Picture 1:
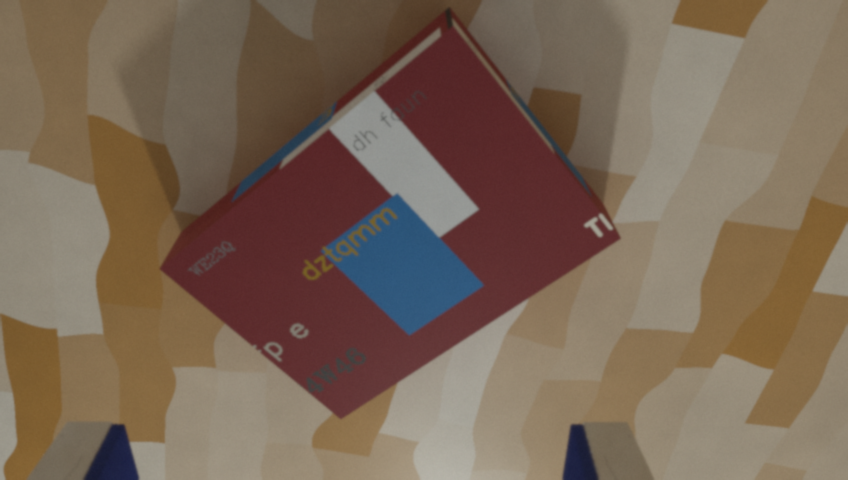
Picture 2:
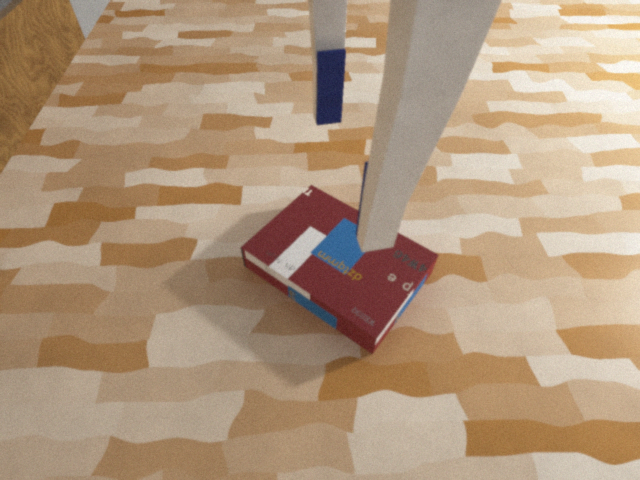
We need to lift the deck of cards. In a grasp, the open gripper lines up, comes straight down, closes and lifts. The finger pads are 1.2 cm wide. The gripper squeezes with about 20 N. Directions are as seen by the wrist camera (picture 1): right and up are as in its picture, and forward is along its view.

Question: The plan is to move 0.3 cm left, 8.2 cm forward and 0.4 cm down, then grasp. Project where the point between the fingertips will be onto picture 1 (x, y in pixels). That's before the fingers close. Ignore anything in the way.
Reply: (369, 376)

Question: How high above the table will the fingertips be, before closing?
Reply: 1.1 cm

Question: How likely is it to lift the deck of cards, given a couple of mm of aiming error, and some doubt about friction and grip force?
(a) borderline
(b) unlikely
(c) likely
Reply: b
